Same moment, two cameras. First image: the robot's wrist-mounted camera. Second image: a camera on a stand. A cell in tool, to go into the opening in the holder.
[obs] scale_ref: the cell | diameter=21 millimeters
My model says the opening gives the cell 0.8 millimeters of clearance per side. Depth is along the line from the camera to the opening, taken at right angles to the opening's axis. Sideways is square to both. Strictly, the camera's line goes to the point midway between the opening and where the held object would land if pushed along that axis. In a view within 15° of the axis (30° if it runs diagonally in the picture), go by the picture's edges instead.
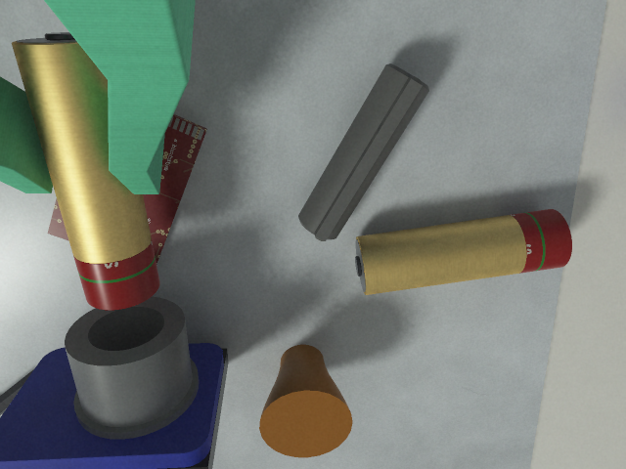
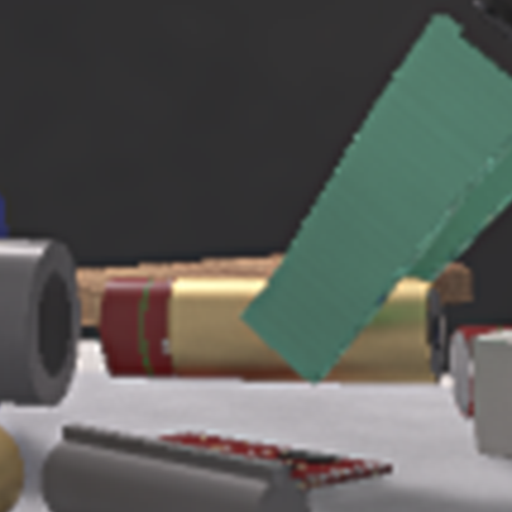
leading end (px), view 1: (124, 290)
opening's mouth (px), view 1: (127, 327)
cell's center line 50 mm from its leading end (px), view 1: (84, 125)
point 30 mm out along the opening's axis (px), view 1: (110, 242)
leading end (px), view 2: (112, 328)
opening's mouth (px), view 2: (54, 324)
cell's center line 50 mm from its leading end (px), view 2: (340, 331)
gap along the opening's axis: 14 mm
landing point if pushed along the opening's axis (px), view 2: (52, 324)
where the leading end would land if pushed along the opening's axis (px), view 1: (131, 327)
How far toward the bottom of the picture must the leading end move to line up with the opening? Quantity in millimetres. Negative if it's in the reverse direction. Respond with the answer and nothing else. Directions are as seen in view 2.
0
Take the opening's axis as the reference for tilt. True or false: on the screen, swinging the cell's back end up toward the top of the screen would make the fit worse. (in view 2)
True
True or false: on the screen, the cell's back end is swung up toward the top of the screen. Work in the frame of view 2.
True
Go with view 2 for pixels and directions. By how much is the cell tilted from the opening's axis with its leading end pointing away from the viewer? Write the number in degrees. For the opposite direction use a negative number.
-1
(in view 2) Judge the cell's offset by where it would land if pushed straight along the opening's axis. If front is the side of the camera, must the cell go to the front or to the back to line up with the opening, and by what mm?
To the back, 1 mm.
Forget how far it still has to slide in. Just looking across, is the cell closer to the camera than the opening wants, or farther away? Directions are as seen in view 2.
closer
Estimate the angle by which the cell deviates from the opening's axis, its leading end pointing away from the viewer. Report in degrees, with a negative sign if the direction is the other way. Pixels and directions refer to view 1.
1
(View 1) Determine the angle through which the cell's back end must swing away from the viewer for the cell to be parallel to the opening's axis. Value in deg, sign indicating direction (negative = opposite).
1
